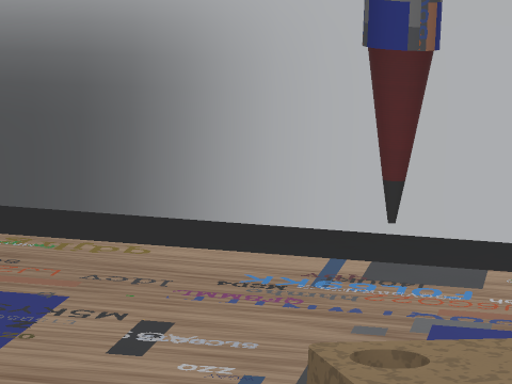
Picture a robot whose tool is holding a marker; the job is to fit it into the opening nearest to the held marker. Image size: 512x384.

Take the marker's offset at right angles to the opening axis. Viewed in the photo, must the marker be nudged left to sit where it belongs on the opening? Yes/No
No
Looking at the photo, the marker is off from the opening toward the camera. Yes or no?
No
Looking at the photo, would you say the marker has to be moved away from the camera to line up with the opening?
No
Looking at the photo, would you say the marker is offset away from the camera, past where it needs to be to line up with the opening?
Yes
